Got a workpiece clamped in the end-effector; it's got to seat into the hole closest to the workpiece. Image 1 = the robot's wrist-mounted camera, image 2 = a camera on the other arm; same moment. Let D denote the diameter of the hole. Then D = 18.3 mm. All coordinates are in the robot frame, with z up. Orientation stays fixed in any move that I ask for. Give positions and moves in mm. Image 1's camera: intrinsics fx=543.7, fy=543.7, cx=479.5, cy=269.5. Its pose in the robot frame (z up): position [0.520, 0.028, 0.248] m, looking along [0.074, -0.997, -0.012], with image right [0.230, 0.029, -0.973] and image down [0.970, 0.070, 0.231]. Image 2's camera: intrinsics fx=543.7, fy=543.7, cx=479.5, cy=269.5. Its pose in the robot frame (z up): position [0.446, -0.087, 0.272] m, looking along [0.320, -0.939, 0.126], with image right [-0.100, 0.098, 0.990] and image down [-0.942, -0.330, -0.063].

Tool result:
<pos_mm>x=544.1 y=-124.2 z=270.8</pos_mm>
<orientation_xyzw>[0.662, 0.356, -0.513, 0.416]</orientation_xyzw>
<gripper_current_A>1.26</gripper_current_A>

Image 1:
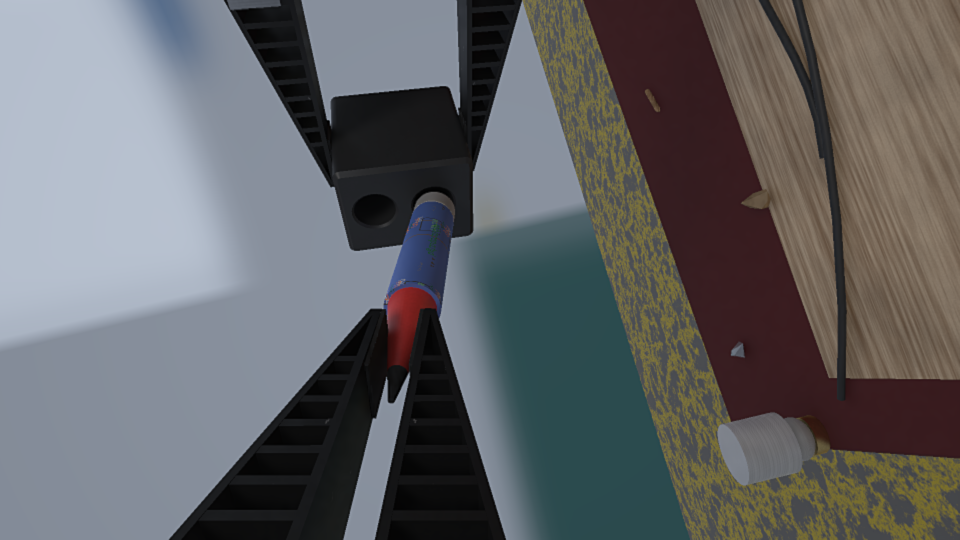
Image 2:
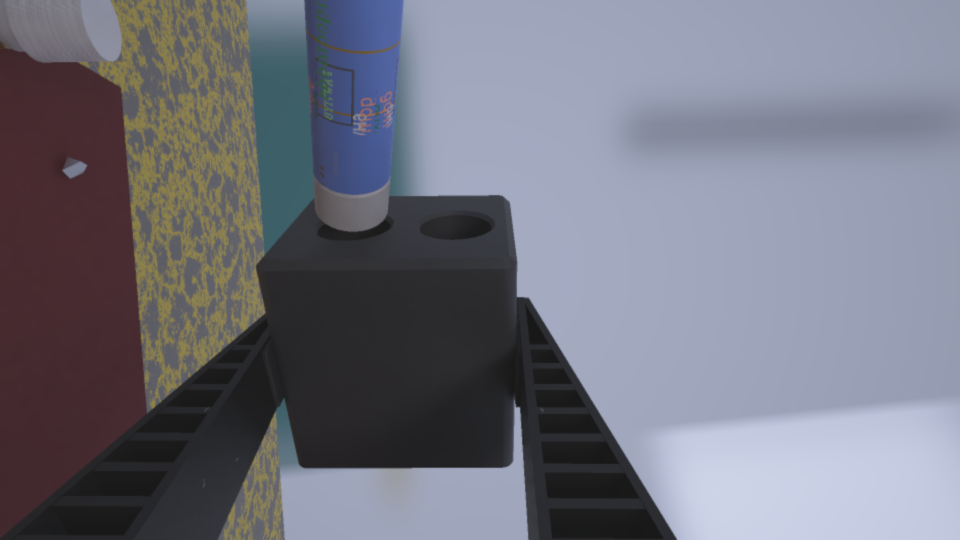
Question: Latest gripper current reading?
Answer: 1.26 A

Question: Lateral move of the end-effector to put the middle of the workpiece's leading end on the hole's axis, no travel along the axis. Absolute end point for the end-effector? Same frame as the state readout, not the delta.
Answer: x=544.1 y=-124.2 z=270.8
